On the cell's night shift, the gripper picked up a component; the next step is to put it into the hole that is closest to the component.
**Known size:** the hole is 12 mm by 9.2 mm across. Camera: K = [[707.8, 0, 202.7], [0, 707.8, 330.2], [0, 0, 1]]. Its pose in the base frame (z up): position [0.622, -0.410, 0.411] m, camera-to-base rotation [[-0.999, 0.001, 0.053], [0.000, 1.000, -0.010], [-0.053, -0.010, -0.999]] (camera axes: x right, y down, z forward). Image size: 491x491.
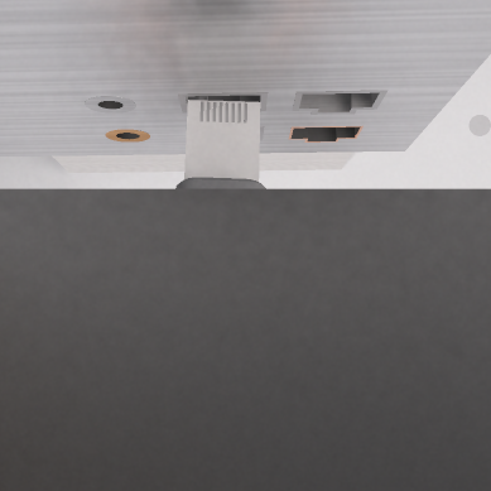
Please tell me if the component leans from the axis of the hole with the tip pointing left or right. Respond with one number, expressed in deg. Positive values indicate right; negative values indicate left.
2
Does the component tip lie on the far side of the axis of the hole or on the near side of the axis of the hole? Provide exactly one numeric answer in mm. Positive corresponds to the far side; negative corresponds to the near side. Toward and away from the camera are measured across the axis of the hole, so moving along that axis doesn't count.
0.9
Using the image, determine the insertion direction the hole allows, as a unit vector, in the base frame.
[0.00, -1.00, 0.00]
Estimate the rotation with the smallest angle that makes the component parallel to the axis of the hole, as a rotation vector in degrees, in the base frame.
[-13, 0, 1]
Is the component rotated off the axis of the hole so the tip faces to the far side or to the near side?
Far side
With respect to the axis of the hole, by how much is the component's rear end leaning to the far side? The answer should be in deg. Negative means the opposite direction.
-13
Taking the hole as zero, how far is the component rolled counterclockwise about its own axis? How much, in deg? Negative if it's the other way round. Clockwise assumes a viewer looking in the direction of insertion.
-3
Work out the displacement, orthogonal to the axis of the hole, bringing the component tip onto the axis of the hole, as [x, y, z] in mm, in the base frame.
[0.0, 0.0, 0.9]
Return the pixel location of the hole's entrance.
(223, 102)
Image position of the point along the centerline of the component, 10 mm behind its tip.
(221, 166)
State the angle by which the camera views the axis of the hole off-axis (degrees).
72
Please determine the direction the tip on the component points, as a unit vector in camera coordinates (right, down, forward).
[0.04, -0.97, 0.24]
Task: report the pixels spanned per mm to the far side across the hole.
2.0
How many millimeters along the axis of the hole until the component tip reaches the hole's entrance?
1.1 mm
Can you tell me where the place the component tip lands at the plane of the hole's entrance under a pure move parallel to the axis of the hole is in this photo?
(223, 104)
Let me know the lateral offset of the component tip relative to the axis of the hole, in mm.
0.9
